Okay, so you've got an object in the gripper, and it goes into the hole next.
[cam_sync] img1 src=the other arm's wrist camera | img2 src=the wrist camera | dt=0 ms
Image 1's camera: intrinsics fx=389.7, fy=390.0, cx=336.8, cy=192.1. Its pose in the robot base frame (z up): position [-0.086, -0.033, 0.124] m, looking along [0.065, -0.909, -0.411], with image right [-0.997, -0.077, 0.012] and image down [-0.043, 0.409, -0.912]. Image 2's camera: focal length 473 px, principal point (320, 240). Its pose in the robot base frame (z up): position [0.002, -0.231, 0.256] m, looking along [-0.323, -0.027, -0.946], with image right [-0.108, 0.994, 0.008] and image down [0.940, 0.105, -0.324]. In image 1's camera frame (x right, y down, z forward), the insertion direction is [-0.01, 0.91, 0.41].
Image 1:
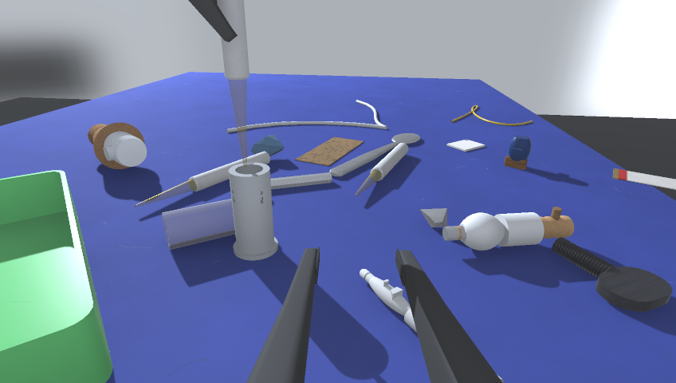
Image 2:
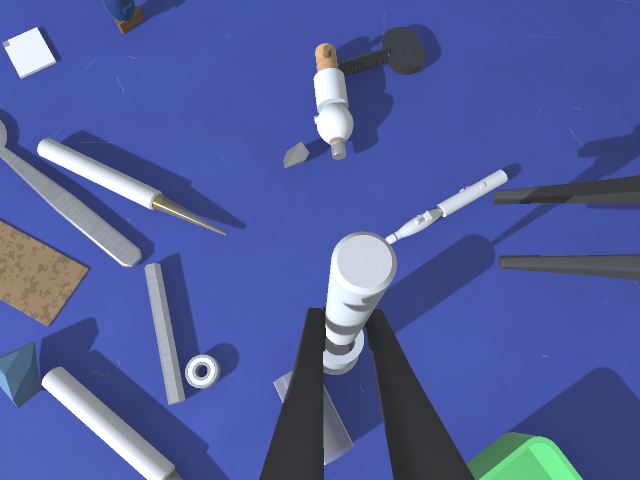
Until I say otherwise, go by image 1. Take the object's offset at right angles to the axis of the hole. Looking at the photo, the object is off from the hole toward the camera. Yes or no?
No
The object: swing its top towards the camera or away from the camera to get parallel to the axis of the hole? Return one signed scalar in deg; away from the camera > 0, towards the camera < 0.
0
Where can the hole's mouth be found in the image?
(249, 169)
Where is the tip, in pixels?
(245, 166)
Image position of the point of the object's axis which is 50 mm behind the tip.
(236, 68)
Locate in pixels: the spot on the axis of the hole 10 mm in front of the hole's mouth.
(247, 151)
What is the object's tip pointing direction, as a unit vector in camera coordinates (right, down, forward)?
[-0.01, 0.91, 0.41]
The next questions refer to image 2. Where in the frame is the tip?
(336, 343)
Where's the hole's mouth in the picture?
(339, 338)
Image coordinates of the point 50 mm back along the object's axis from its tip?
(342, 325)
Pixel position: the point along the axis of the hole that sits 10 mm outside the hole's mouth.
(340, 335)
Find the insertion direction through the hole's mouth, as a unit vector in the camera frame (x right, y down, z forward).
[-0.01, 0.32, 0.95]
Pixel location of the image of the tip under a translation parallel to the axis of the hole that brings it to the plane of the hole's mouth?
(336, 343)
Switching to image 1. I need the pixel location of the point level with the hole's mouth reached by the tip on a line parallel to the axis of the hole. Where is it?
(245, 168)
